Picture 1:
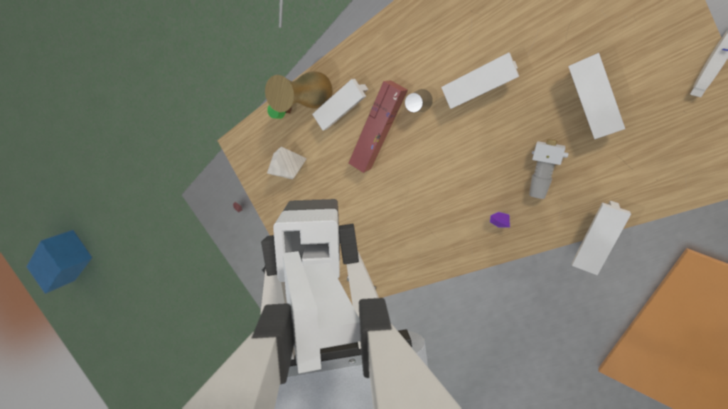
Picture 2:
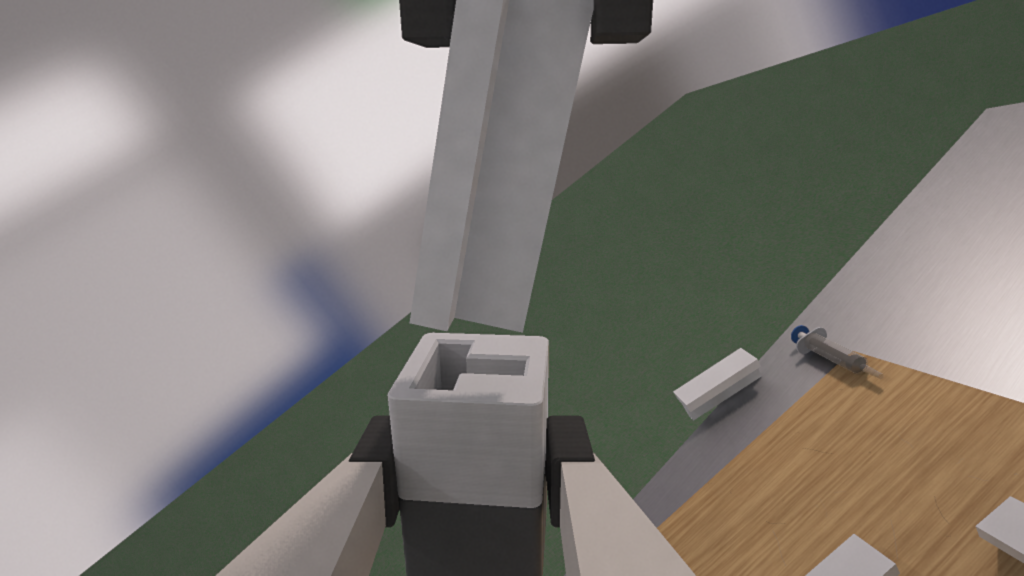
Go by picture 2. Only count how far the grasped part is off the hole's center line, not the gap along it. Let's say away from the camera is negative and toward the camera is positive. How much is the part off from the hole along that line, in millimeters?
+6.4 mm
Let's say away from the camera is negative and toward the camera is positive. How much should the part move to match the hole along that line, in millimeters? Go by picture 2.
-6.4 mm
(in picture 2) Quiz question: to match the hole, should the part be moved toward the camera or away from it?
Away from it
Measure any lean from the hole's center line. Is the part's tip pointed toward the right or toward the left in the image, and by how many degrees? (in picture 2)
Toward the left, 12°
